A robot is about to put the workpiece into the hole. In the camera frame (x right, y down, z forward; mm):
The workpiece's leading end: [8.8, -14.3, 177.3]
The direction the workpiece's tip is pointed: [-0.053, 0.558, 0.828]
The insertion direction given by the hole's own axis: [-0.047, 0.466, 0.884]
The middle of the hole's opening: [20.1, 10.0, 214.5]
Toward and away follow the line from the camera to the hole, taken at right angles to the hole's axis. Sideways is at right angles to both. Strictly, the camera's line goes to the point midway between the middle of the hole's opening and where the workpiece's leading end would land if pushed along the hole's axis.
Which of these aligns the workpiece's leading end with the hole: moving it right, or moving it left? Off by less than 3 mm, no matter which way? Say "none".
Right

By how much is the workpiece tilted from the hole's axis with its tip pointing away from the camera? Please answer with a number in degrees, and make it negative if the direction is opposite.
-6

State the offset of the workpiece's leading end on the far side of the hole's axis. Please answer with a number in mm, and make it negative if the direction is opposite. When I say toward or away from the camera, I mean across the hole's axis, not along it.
0.9
